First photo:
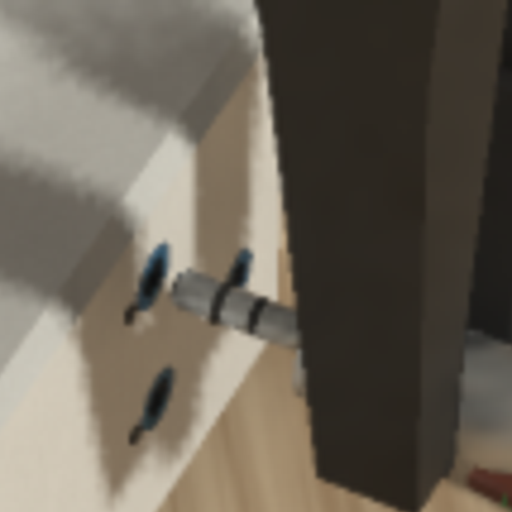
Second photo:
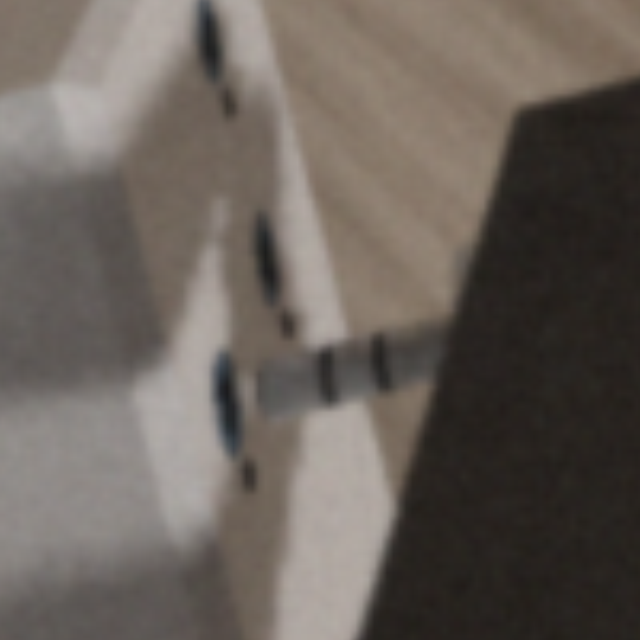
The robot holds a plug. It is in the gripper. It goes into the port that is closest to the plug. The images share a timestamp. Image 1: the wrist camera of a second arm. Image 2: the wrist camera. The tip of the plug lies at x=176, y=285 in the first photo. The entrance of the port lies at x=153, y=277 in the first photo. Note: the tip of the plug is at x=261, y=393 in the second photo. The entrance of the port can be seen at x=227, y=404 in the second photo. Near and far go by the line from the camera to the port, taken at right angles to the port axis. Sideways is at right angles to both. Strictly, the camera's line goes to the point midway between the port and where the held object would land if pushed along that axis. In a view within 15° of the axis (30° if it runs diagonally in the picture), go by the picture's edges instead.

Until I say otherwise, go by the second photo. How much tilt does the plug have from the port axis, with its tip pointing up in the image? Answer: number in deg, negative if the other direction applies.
0
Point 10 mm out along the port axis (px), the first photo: x=255, y=316
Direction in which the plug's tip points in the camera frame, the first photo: [-0.89, -0.39, 0.23]
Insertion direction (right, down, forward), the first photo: [-0.89, -0.40, 0.22]
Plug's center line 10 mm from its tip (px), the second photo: x=412, y=354
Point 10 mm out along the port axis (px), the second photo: x=378, y=364
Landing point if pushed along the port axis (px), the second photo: x=227, y=402
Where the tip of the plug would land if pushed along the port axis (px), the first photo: x=154, y=276
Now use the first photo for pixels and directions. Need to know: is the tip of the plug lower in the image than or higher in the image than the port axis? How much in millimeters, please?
0.0 mm
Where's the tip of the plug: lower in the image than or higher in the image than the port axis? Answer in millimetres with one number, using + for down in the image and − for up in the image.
0.0
